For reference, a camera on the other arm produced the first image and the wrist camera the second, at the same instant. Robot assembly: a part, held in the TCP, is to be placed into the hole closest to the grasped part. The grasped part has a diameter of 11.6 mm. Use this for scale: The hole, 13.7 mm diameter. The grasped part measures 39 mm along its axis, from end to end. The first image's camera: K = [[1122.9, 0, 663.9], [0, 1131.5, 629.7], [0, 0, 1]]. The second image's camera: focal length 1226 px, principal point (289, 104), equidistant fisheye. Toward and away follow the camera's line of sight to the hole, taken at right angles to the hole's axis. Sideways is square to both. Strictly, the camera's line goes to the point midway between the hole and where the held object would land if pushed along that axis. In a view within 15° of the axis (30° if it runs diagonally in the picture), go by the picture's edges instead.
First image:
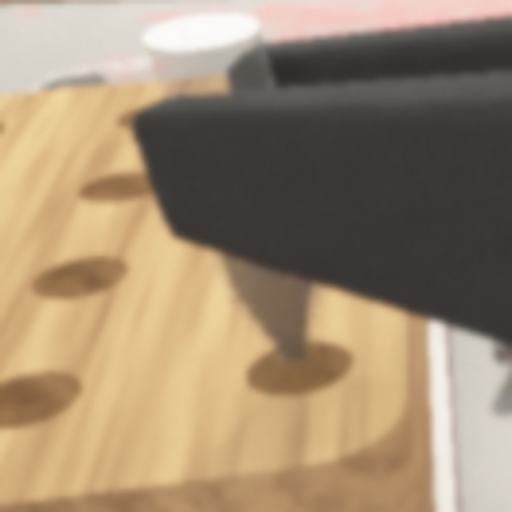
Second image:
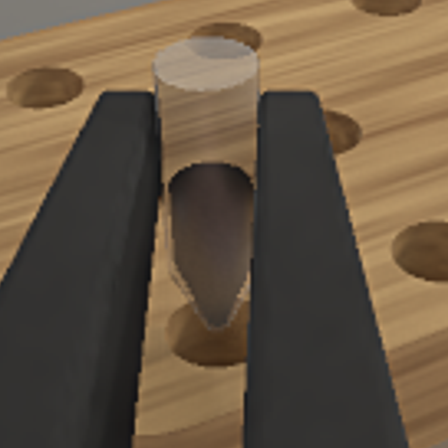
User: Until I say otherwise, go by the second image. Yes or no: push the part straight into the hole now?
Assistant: Yes. It's lined up and straight, so push it straight in.

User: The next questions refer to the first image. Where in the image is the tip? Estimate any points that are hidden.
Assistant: (296, 362)

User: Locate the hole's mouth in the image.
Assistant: (299, 367)

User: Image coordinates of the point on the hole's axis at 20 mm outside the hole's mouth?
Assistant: (255, 214)

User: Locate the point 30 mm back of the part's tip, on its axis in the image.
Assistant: (226, 117)

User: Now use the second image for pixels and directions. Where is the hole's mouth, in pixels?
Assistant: (218, 330)

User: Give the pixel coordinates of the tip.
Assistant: (217, 324)

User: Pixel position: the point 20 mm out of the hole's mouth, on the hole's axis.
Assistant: (212, 206)

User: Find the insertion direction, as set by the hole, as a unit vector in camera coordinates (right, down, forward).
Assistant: [0.00, 0.85, 0.53]

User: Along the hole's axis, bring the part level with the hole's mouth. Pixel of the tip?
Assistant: (217, 329)

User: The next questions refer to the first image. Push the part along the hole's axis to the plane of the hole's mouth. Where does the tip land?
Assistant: (297, 367)
